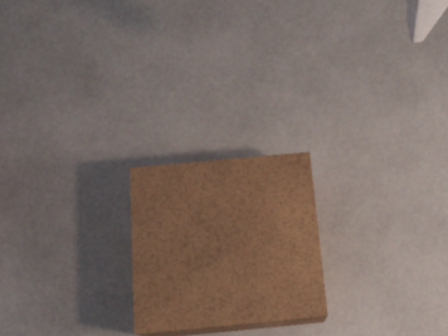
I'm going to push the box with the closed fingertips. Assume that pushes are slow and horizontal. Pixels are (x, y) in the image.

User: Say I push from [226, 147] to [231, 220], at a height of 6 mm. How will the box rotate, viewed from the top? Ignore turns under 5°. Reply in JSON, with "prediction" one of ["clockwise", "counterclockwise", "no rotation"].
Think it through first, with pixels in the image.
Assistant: In the image, it goes mostly down.
The center of mass is at [230, 247]. Projected to the push's height, it's at [233, 253].
The push's line passes through the center of mass.
Pushing down, through the center of mass, slides it with almost no turn.
Answer: {"prediction": "no rotation"}
